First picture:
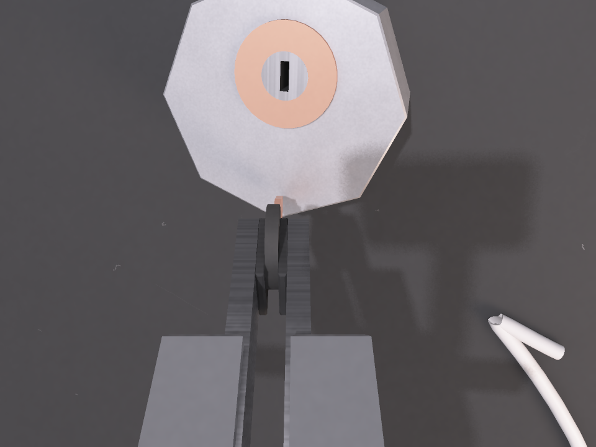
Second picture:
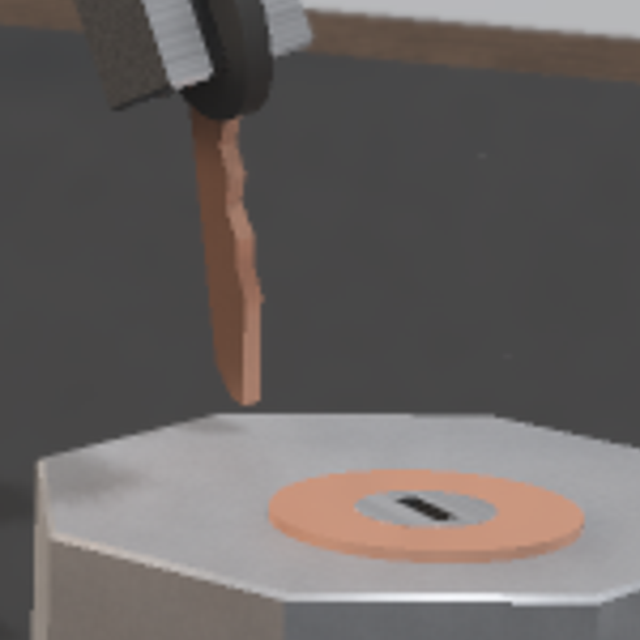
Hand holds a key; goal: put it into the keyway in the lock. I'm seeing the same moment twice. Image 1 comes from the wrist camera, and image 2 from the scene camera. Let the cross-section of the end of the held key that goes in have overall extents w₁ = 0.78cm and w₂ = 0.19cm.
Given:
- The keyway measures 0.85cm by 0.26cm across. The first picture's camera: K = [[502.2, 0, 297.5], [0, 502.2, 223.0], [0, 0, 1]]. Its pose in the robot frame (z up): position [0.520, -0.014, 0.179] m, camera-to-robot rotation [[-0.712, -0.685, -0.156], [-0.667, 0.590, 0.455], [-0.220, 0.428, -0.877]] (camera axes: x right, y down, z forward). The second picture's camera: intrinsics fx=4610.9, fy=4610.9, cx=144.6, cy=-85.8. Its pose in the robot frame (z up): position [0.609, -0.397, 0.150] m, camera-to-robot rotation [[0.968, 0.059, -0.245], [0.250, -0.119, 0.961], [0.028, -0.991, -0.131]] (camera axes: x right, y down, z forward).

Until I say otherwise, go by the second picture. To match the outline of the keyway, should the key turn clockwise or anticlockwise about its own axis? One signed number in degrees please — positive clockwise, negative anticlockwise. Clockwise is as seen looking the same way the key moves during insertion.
3

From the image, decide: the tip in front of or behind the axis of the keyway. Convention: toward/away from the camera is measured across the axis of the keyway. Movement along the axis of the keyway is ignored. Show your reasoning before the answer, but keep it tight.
The second picture: tip at (245, 399), keyway at (426, 509)
The first picture: tip at (279, 199), keyway at (284, 76)
Let g be the gap along the axis, d the offset away from the second picture's camera, and s the offset to the right in the second picture
s ≈ -18.3 mm
In the second picture it looks 10.4 mm out along the axis: 0.97 g + 0.25 d + 0.01 s = 10.4
In the first picture it looks 22.4 mm out along the axis: 0.29 g + 0.88 d + 0.38 s = 22.4
Solving: g = 2.5 mm, d = 32.5 mm
=> Behind

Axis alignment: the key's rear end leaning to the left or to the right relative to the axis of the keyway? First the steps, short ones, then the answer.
Tip at (245, 399)
30 mm back along its center line: (219, 133)
If it were straight, that would be at (254, 113)
The difference has a component of 33.3 px to the left
At about 9.82 px/mm, that's 33.3 / 9.82 = 3.4 mm
Its rear end leans asin(3.4 / 30) = 7° that way, so its tip points to the right
=> Left

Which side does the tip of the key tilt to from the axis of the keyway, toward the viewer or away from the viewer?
Away

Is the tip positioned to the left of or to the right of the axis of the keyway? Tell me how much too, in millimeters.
18.3 mm left

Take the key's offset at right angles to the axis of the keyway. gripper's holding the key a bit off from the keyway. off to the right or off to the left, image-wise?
to the left
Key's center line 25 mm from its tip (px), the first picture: (276, 224)
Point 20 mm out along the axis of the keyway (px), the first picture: (265, 90)
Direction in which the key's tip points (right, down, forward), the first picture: [0.00, -0.31, 0.95]
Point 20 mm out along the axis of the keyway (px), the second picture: (433, 305)
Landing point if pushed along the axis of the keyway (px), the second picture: (245, 420)
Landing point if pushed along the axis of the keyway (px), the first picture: (281, 196)
